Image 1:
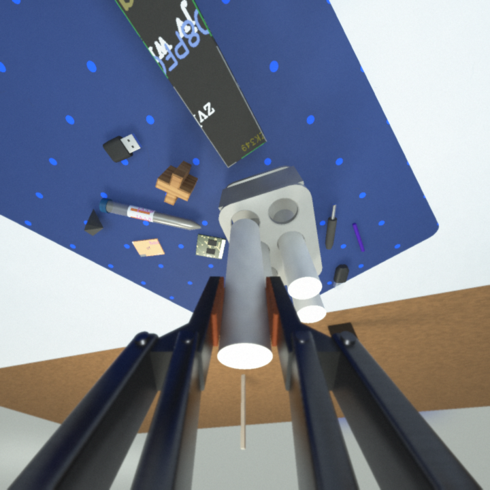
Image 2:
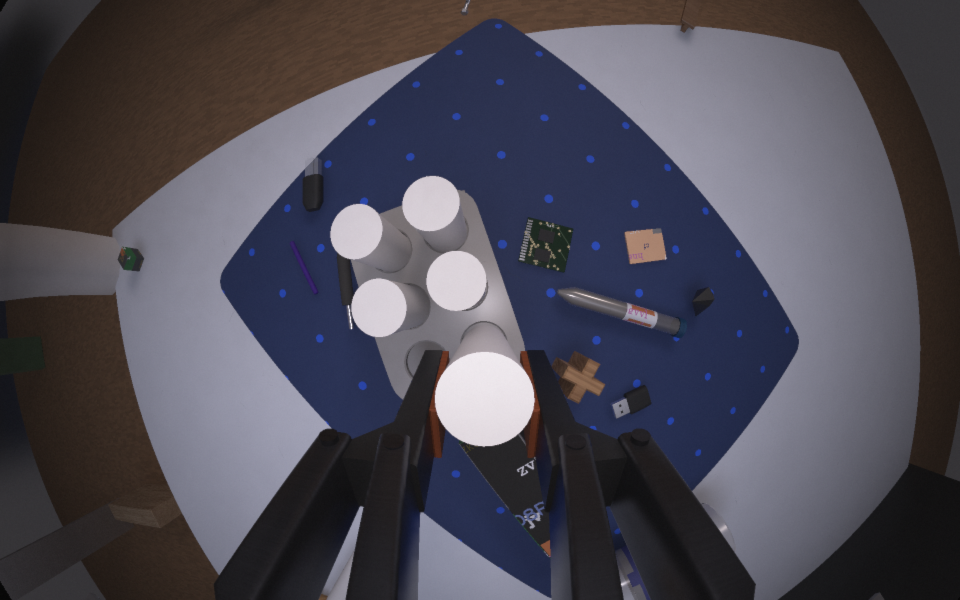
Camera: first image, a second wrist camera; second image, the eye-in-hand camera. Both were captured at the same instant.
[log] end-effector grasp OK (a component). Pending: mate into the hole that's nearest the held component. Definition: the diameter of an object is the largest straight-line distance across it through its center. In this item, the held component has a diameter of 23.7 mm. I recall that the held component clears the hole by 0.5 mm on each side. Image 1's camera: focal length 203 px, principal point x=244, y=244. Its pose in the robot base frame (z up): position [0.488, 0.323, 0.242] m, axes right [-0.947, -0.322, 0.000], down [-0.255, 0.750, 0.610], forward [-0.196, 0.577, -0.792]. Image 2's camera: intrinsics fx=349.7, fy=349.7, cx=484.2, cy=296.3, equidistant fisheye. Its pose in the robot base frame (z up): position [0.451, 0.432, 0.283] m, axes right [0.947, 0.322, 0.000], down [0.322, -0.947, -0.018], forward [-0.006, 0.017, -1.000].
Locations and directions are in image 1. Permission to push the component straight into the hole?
Yes. It's lined up and straight, so slide it straight in.
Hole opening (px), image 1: x=245, y=223
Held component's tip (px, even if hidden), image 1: x=245, y=230
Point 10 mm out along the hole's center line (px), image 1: x=245, y=229
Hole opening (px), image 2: x=483, y=344
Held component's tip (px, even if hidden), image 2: x=484, y=347
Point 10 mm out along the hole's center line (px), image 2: x=483, y=347
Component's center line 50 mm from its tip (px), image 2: x=484, y=364
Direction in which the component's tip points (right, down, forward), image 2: [0.00, 0.02, 1.00]
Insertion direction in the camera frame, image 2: [0.00, 0.02, 1.00]
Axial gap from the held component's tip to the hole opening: 11.3 mm
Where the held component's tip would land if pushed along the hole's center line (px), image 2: x=484, y=345
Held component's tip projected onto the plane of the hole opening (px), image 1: x=245, y=223
